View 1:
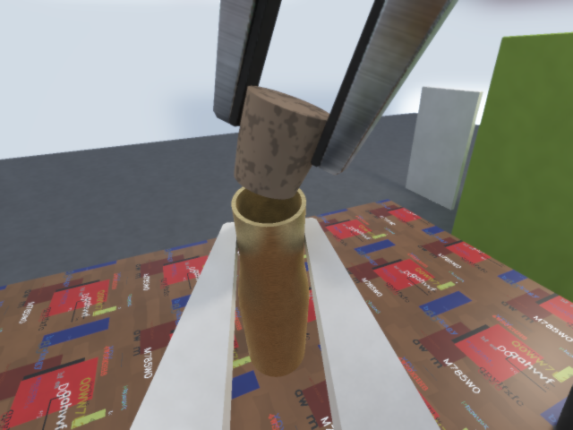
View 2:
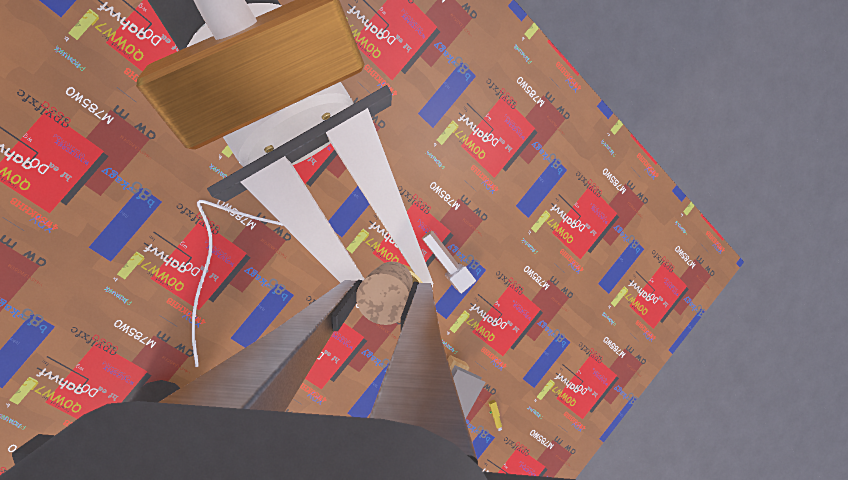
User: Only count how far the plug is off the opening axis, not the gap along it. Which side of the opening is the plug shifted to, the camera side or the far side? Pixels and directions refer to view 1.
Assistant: The camera side, 8 mm.

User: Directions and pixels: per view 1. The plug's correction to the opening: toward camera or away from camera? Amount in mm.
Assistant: Away from camera, 8 mm.

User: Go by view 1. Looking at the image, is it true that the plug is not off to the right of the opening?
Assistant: Yes

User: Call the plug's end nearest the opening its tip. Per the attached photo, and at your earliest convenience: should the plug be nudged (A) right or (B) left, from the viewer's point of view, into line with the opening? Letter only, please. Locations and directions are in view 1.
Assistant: A

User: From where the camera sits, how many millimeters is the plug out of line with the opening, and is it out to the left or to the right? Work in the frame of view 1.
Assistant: 1 mm, to the left

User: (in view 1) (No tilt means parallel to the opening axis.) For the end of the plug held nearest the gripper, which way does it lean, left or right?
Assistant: right

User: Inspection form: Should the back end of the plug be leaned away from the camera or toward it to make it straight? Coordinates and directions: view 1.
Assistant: The back end should be leaned 11° toward the camera.
